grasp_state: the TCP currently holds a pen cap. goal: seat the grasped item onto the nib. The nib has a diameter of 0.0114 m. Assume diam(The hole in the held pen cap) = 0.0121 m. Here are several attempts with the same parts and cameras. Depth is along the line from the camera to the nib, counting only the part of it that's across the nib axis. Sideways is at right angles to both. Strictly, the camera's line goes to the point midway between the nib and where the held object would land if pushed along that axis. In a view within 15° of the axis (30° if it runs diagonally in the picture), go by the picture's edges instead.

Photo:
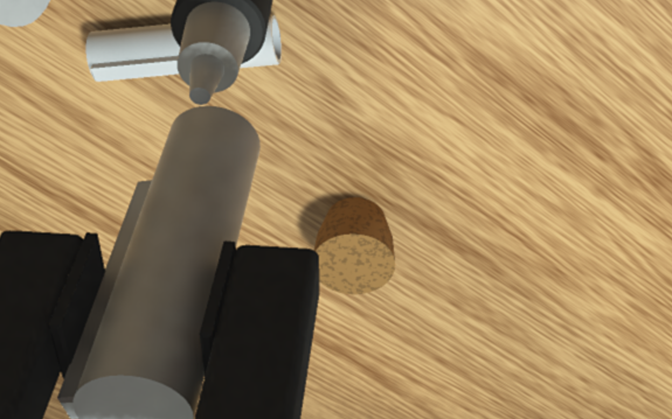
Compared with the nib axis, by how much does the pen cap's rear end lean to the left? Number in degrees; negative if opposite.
2
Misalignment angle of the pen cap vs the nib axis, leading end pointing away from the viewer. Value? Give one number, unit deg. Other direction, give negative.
-4
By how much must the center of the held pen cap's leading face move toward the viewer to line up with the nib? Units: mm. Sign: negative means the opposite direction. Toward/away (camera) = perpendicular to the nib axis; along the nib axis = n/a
6
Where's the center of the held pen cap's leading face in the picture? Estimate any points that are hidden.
(215, 140)
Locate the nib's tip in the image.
(199, 96)
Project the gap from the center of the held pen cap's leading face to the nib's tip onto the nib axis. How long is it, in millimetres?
3 mm

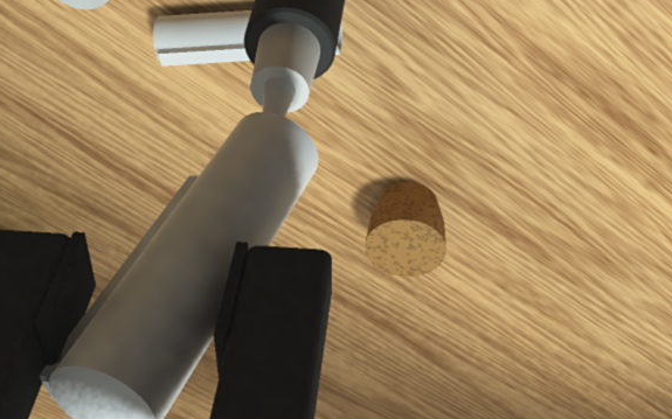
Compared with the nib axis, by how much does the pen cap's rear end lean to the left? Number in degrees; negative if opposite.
15
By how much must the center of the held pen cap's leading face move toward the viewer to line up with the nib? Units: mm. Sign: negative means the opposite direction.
0
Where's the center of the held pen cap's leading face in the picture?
(277, 147)
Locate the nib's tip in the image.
(272, 120)
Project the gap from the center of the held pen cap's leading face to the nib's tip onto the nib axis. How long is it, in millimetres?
6 mm

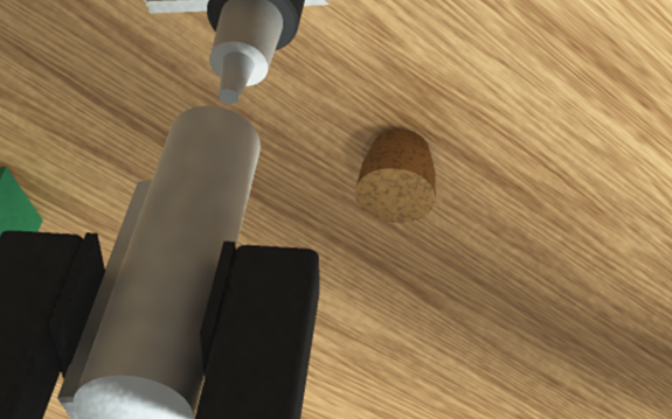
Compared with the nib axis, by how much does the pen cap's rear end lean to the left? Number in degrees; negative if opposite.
0
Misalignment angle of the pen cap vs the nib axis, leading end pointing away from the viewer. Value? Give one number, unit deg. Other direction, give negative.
5
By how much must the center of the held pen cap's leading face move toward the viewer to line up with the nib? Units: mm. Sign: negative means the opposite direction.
2
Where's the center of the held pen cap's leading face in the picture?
(215, 140)
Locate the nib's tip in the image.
(228, 96)
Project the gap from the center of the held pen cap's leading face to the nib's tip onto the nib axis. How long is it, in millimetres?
9 mm

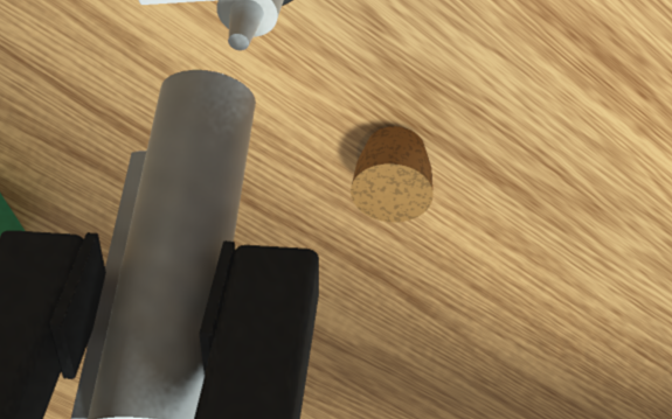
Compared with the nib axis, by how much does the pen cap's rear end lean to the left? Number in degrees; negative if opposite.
-5
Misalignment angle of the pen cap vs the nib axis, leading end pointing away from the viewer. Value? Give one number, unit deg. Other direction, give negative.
-16
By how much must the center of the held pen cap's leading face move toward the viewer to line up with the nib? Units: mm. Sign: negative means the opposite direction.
4
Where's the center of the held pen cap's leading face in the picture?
(208, 95)
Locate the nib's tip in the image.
(238, 42)
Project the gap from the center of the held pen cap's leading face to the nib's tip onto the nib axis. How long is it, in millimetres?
10 mm

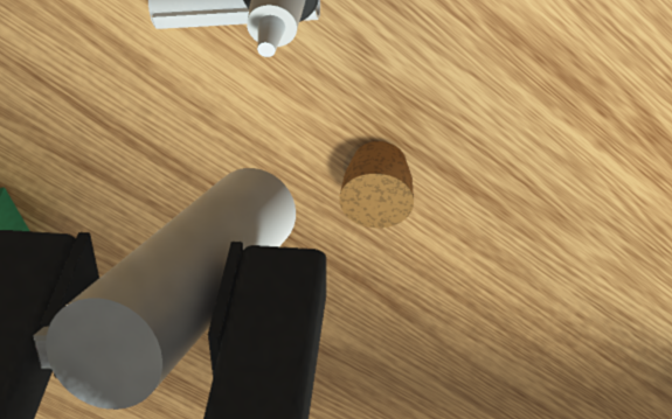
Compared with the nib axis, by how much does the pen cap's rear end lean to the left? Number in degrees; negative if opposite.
15
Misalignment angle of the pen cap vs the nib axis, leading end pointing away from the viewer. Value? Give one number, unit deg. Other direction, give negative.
21
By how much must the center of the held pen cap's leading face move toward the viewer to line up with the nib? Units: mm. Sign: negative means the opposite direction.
2
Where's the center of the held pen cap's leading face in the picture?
(254, 208)
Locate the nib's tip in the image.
(266, 49)
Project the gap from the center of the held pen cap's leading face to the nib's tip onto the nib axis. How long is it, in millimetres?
44 mm

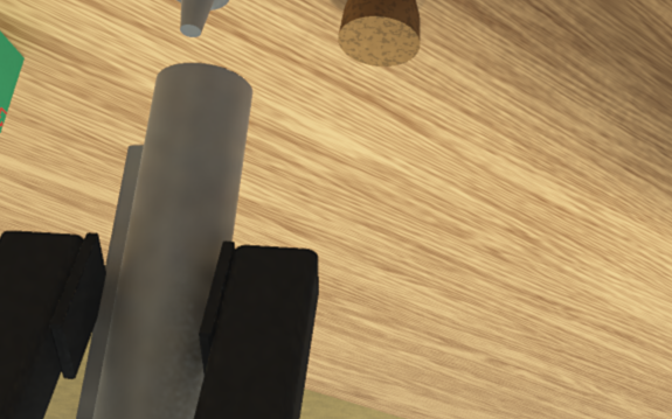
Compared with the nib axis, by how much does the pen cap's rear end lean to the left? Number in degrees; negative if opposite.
-2
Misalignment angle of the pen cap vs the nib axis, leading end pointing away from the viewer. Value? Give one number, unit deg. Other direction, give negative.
-6
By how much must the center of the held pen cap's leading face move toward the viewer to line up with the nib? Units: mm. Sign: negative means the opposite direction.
-3
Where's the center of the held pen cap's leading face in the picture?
(205, 85)
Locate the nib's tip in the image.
(190, 31)
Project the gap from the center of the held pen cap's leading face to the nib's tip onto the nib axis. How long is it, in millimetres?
11 mm

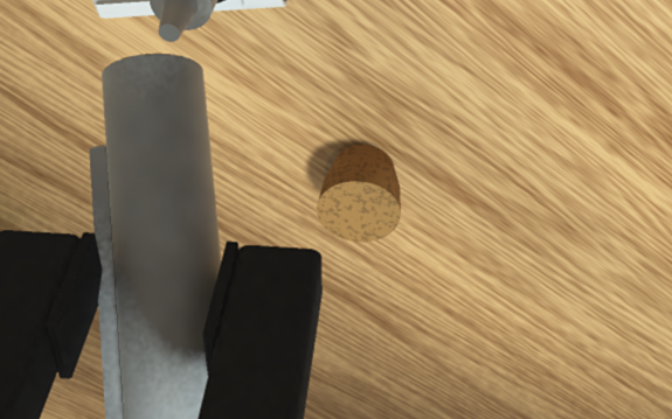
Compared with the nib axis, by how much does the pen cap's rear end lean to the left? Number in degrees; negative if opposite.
-23
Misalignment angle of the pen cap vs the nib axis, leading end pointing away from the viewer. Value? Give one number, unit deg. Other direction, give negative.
-26
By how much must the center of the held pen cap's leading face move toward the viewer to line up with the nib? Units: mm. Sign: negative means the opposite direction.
0
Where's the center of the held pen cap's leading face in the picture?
(152, 71)
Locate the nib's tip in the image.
(169, 33)
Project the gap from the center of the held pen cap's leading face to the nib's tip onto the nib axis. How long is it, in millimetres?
11 mm

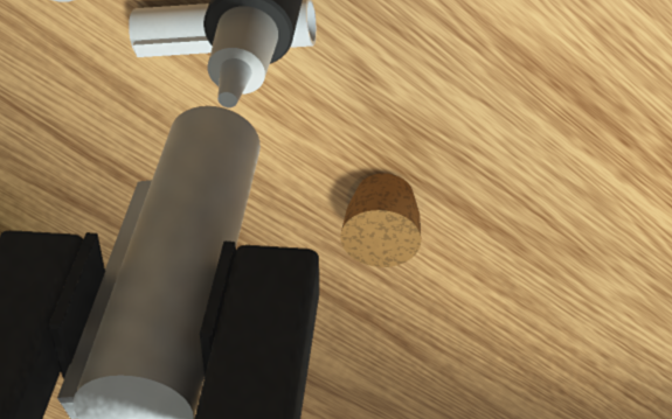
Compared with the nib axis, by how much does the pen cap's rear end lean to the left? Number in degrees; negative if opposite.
0
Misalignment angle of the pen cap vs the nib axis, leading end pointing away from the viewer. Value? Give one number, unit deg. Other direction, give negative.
0
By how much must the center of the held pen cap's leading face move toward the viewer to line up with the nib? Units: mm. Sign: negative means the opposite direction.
0
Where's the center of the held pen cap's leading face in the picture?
(215, 140)
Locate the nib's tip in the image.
(227, 100)
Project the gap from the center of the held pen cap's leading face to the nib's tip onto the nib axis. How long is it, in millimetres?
11 mm
